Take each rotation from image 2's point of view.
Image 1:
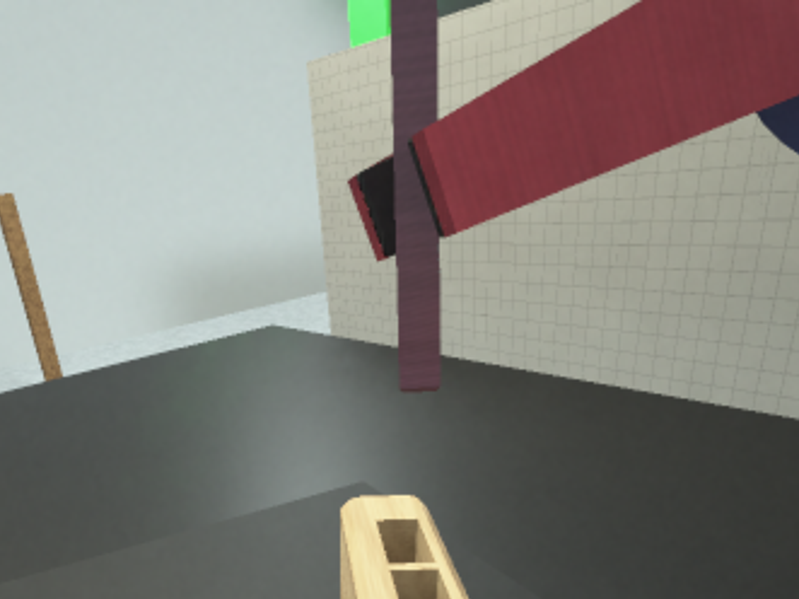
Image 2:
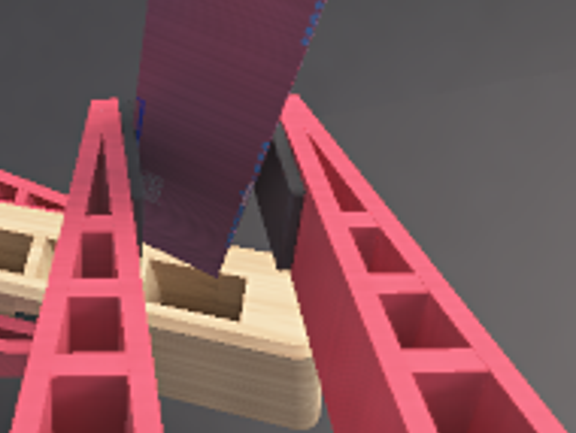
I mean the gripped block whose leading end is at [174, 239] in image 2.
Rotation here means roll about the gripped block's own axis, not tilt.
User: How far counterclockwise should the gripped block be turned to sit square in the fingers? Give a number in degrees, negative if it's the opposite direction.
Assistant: 27.9
